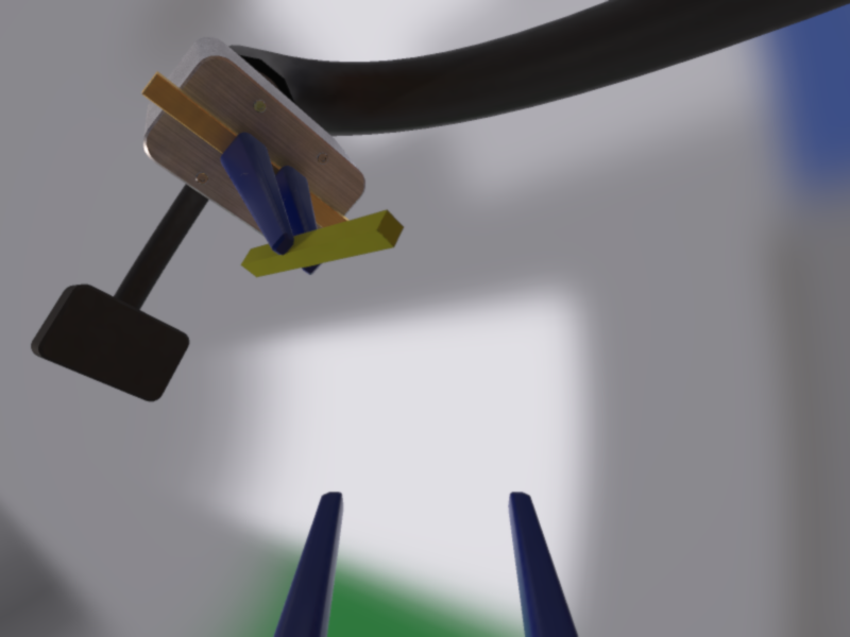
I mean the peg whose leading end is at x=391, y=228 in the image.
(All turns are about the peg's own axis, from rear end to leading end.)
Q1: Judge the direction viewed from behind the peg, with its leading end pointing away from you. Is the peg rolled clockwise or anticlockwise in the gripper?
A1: Anticlockwise
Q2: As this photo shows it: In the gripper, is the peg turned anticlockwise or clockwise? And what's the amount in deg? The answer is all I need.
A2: Clockwise, 5.7°
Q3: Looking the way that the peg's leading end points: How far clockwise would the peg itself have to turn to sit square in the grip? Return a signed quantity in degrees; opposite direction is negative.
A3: +5.7
